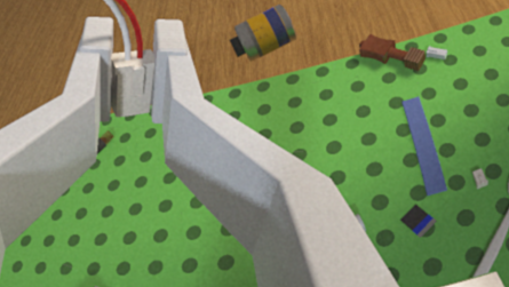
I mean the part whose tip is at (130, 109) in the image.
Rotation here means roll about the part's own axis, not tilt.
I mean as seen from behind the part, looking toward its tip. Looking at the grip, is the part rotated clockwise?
No
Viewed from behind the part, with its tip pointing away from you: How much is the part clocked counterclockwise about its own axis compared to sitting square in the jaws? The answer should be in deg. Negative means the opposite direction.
+18
